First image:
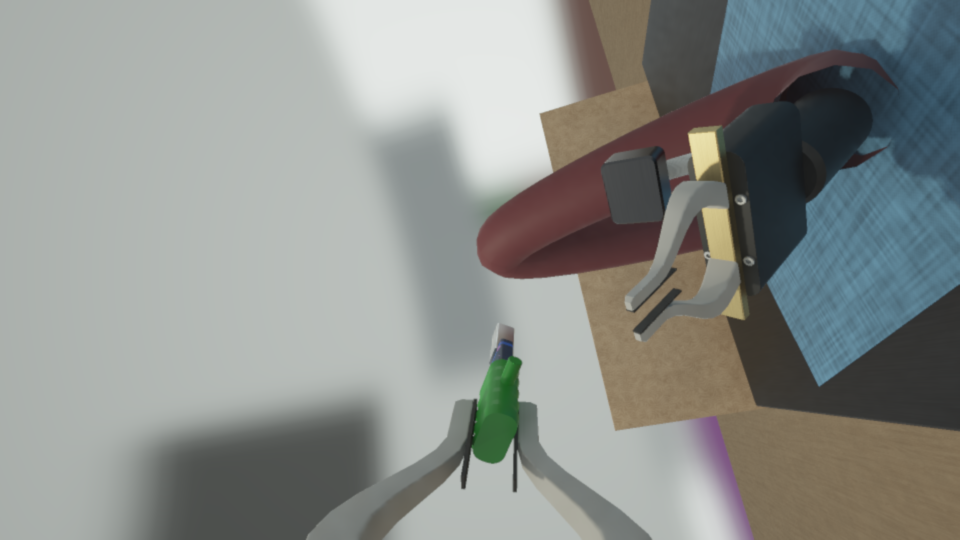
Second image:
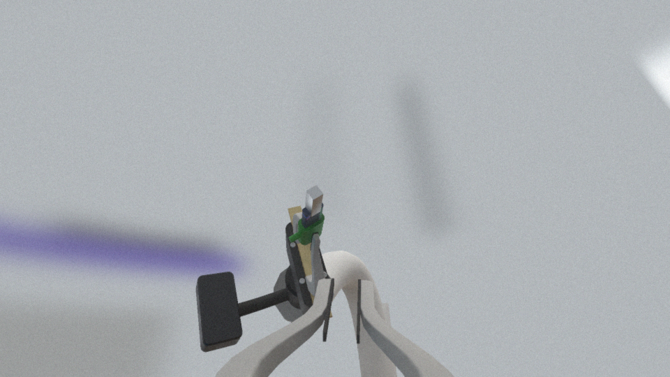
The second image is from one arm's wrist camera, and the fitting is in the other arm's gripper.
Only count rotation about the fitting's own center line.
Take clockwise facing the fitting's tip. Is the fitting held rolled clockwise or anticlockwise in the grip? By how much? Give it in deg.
anticlockwise, 19°

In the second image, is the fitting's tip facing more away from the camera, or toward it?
toward
